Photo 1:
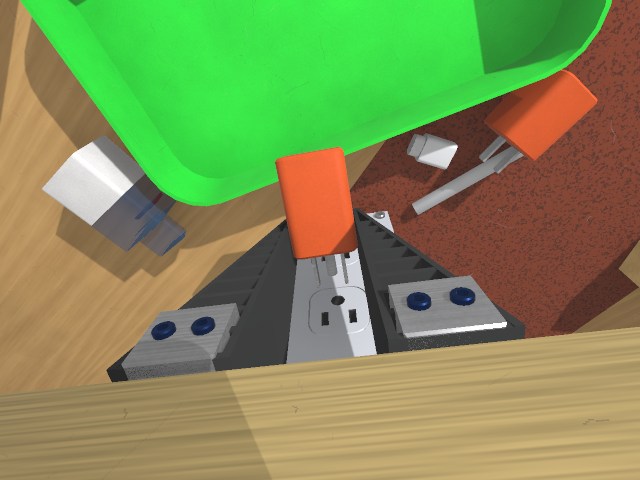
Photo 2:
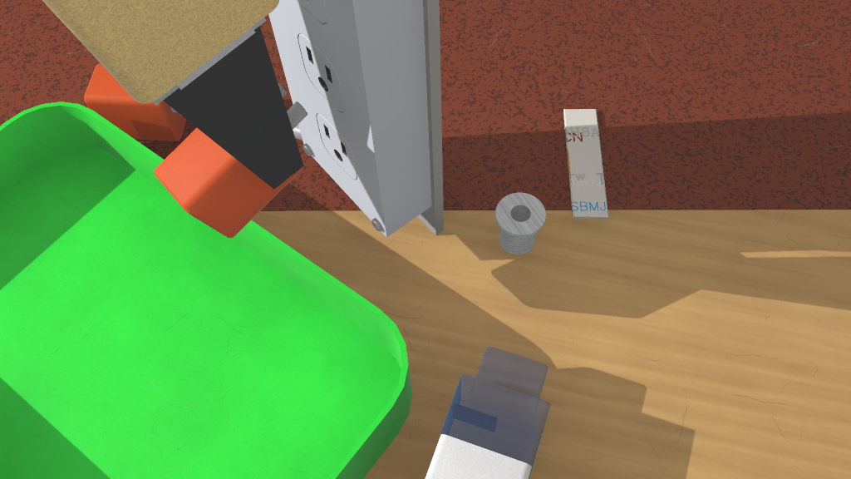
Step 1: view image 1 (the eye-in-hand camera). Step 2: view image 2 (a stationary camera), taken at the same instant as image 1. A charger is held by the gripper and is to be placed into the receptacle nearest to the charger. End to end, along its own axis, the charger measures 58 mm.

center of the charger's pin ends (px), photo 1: [332, 279]
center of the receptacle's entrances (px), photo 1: [338, 309]
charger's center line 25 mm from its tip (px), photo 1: [323, 227]
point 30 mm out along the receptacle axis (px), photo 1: [329, 257]
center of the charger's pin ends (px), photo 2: [297, 102]
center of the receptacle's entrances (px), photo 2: [321, 74]
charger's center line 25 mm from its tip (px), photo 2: [252, 147]
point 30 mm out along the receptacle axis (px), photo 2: [256, 112]
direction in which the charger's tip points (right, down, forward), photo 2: [0.71, -0.71, 0.02]
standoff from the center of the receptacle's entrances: 13 mm
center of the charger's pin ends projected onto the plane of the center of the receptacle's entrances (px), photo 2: [324, 86]
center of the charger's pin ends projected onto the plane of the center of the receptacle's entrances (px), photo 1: [336, 299]
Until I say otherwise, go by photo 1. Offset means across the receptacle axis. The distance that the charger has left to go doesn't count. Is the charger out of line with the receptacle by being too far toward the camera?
No
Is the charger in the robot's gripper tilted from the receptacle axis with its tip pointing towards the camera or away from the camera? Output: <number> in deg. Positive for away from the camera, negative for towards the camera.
-19
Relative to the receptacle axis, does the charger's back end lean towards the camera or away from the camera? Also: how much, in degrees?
away, 19°
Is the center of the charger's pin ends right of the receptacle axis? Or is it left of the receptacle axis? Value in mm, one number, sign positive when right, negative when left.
0
